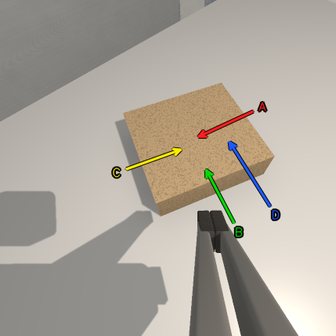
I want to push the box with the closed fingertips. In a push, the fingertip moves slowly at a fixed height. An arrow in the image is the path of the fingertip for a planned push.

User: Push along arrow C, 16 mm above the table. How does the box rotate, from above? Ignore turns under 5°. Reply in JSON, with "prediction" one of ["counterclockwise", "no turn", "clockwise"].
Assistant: {"prediction": "no turn"}
